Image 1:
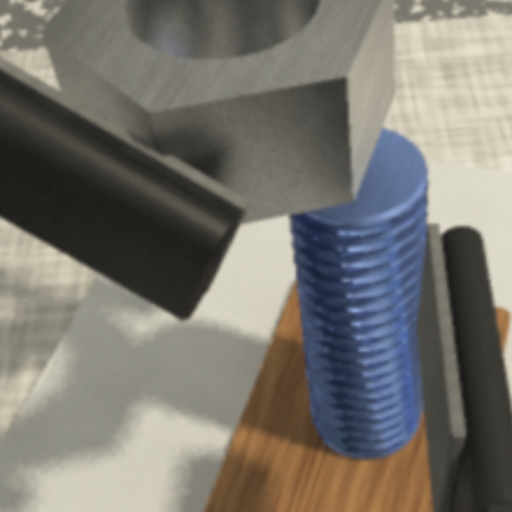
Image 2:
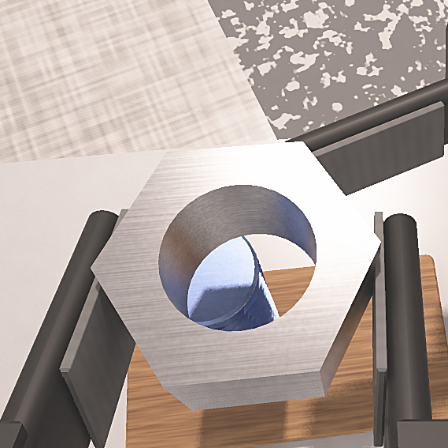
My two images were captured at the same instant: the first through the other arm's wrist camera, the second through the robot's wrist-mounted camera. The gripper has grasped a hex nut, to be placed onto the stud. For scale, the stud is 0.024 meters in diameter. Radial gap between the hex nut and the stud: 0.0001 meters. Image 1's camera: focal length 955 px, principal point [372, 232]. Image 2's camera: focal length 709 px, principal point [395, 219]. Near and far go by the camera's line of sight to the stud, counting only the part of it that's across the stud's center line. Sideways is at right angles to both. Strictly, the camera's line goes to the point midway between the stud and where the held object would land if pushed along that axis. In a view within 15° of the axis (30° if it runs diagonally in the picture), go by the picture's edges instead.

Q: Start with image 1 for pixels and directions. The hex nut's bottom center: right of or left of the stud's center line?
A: Left
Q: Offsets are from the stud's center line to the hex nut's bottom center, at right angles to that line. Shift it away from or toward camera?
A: Away
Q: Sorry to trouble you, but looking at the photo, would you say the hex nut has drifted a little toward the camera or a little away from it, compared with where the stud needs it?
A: toward
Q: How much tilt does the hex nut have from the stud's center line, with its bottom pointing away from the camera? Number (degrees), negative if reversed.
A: 0
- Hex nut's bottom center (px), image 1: [242, 125]
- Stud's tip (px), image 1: [356, 168]
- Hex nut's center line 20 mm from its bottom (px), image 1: [223, 3]
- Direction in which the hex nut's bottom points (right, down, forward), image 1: [0.02, 0.68, 0.73]
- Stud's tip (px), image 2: [201, 271]
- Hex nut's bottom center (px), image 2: [255, 295]
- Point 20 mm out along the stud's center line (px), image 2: [180, 233]
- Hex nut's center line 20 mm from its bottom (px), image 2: [238, 255]
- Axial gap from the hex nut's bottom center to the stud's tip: 17.3 mm
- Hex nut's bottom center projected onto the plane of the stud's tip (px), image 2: [266, 322]
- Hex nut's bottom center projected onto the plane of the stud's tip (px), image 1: [256, 211]
